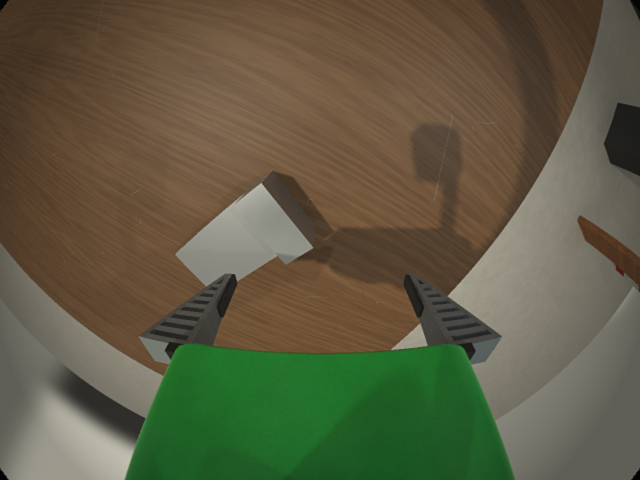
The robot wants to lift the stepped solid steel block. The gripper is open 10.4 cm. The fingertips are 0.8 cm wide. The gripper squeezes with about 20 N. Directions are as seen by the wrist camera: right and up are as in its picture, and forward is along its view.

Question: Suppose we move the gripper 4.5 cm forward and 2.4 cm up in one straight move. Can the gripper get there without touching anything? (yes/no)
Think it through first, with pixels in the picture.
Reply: Path of the gripper's tip: [320, 280] to [320, 240]
Height above the table: 7.8 cm to 2.6 cm
Nothing is in the way.
Answer: yes
